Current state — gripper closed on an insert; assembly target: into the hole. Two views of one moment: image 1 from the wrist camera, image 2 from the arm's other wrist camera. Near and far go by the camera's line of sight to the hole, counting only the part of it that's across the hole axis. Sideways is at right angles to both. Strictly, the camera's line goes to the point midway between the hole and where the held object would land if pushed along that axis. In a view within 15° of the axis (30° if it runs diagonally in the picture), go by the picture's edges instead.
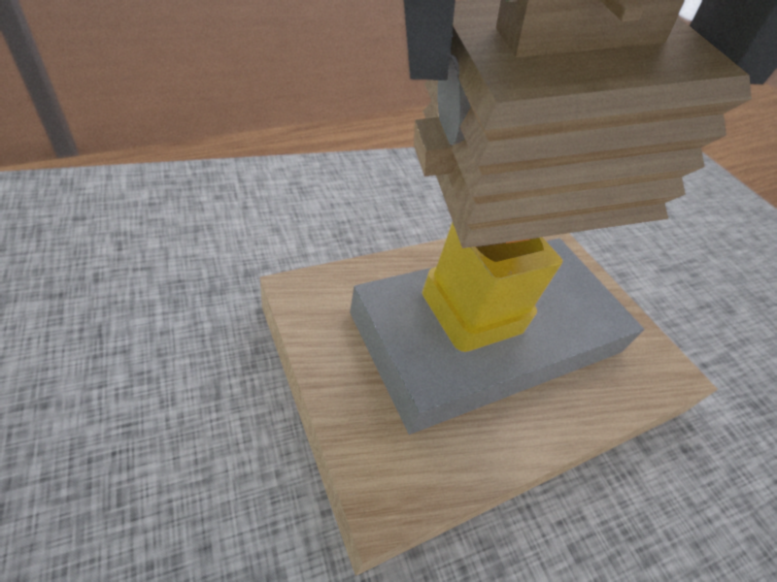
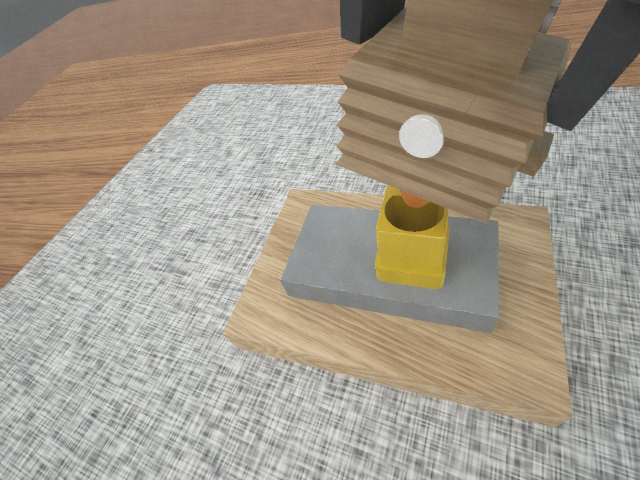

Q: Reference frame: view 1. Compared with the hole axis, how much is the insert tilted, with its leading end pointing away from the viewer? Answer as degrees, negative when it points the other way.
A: 8.9
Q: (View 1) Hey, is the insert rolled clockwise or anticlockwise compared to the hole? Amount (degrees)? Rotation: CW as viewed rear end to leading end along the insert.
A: 14.1 degrees clockwise
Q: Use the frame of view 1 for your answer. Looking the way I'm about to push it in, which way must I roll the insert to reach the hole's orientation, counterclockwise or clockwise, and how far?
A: Counterclockwise, 14.1°.
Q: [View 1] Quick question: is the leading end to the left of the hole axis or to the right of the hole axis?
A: Right
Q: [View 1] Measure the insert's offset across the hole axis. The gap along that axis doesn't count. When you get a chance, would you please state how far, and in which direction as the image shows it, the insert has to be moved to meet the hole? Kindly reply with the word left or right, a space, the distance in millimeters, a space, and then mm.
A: left 1.5 mm
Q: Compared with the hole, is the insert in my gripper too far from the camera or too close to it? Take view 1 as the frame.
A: It's too close to the camera.
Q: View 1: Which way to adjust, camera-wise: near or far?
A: Far.
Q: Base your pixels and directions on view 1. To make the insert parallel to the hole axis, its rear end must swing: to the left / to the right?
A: Right
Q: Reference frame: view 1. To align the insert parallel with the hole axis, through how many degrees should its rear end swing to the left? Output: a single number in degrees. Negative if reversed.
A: -6.3
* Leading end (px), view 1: (514, 235)
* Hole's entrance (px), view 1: (507, 240)
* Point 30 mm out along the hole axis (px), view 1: (545, 162)
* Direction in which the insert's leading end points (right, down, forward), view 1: [0.01, 0.59, 0.81]
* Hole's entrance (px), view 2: (413, 209)
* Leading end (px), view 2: (414, 199)
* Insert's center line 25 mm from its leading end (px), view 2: (429, 152)
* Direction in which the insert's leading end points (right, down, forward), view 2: [0.01, 0.59, 0.81]
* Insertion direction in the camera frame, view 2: [0.19, 0.61, 0.77]
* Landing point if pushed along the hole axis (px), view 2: (414, 205)
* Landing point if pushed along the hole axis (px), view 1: (510, 244)
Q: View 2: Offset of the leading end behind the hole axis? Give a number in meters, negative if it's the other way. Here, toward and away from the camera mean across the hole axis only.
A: 0.0020
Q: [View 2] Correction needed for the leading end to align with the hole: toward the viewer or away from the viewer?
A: Toward
